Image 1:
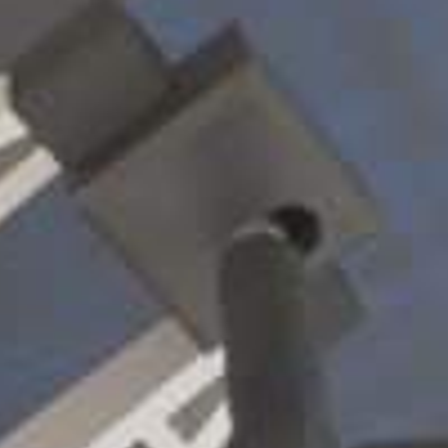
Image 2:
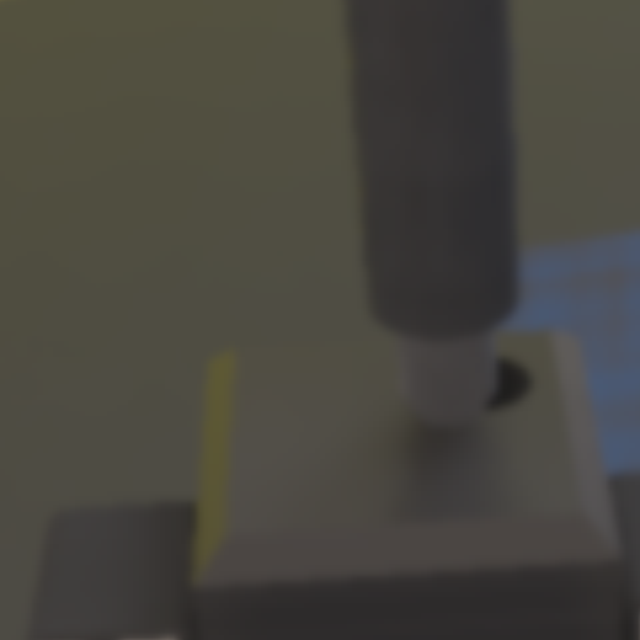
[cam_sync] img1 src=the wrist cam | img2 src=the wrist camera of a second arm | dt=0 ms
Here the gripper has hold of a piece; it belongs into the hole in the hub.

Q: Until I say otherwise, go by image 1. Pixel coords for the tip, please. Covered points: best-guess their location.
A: [256, 237]
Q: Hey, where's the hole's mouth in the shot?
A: [291, 233]
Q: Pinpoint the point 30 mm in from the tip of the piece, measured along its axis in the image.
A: [275, 390]
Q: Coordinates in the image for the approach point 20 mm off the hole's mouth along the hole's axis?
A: [320, 321]
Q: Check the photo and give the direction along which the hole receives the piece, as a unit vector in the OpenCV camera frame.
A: [-0.12, -0.57, 0.81]
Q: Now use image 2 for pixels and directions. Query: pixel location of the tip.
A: [449, 407]
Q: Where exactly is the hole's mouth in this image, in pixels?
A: [479, 382]
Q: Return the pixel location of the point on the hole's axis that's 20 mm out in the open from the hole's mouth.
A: [467, 74]
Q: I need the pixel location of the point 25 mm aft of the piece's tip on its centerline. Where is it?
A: [428, 22]
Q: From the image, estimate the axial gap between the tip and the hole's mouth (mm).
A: 0.3 mm
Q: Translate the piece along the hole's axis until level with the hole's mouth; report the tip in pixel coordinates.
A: [449, 411]
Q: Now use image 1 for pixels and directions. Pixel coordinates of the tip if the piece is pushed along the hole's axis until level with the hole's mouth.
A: [256, 236]
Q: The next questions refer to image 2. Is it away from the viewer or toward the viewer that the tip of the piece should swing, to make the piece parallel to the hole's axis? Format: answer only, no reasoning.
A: Toward
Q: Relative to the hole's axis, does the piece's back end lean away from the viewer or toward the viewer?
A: Toward
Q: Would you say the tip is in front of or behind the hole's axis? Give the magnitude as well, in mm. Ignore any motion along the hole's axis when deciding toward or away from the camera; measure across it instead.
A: In front, 3.0 mm
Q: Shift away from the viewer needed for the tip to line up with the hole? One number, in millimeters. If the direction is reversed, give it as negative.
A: 3.0
